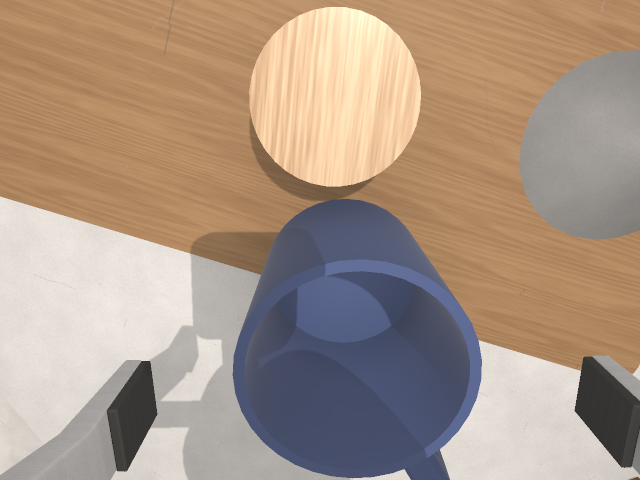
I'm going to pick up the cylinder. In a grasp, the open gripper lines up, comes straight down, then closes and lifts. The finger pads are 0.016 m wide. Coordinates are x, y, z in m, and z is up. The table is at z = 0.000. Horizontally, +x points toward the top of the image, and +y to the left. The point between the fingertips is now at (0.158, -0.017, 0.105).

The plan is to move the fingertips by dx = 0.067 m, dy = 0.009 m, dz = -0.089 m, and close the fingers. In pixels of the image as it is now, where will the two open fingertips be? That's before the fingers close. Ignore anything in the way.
(192, 109) and (461, 105)

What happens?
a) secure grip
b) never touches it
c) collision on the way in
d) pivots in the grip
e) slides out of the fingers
a

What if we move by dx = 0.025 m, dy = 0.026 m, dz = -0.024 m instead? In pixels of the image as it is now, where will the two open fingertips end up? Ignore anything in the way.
(86, 264) and (456, 259)

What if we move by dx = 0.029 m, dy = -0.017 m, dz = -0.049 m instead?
(246, 228) and (563, 224)

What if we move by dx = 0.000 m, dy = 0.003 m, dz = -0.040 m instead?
(187, 317) and (504, 313)
